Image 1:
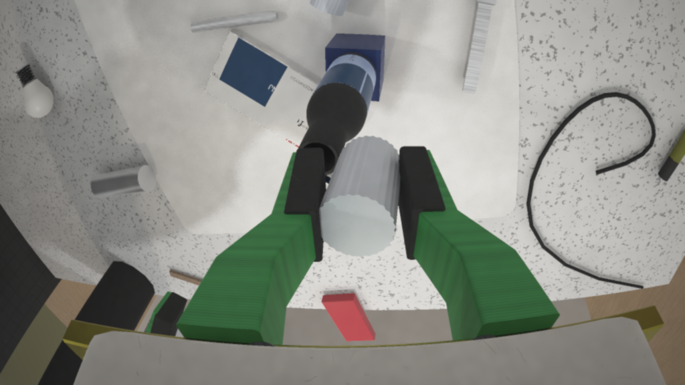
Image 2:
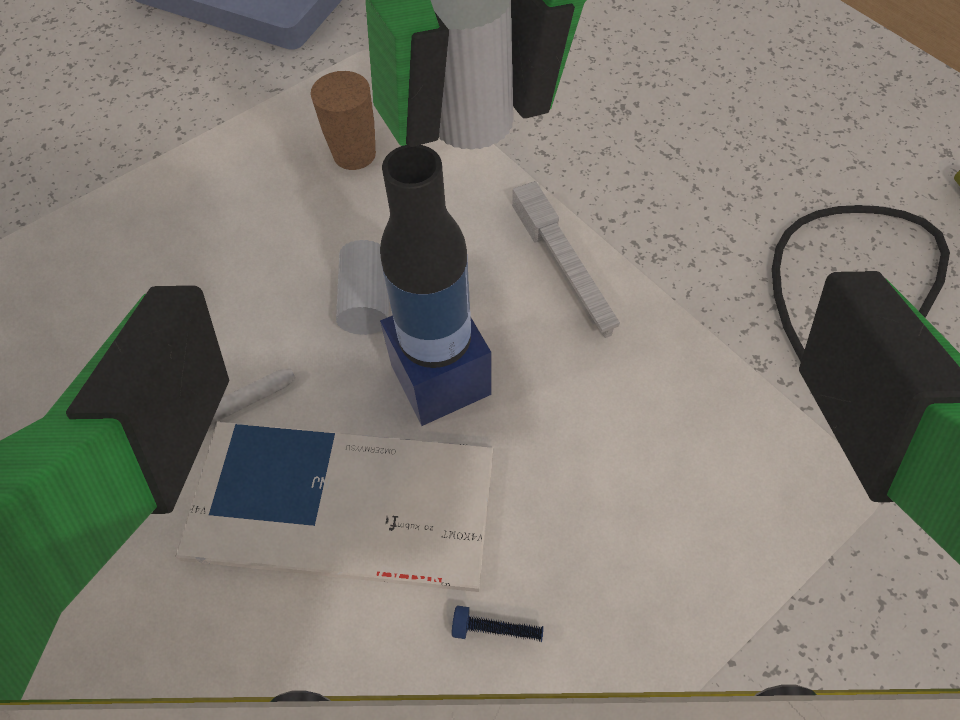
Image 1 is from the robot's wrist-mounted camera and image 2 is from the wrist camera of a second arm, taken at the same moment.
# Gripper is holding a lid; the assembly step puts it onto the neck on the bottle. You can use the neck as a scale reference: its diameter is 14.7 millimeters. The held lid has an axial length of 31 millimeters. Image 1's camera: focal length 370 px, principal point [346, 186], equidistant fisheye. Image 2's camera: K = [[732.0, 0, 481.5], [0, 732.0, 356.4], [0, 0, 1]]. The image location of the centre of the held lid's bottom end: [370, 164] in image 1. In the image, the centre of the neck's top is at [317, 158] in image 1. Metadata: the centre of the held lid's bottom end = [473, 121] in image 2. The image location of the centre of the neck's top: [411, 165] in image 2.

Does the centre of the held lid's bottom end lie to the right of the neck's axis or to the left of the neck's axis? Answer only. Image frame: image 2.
Right
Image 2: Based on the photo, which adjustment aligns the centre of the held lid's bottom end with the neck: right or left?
Left
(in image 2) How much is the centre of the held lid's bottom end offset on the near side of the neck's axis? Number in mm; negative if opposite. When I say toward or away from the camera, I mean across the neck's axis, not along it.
-8.7
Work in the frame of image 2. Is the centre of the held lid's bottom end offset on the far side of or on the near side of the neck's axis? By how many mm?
8.7 mm to the far side
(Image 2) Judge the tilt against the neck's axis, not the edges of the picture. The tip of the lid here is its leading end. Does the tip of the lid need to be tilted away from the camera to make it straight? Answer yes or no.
yes
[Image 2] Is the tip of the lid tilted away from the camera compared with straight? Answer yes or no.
no
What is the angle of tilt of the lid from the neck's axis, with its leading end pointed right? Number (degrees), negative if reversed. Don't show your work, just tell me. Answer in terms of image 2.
+2
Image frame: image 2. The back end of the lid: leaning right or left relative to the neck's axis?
Left
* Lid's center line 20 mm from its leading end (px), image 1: [361, 201]
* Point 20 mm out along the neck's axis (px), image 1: [302, 195]
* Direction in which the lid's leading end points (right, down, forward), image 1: [0.17, -0.55, 0.82]
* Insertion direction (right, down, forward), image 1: [0.16, -0.60, 0.78]
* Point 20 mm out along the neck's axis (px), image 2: [403, 99]
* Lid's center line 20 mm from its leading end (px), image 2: [467, 49]
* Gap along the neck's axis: 4.2 mm
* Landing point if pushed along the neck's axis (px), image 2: [473, 134]
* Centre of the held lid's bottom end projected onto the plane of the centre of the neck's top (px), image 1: [371, 156]
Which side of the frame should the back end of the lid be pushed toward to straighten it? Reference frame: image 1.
Right
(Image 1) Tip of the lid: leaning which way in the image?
Right
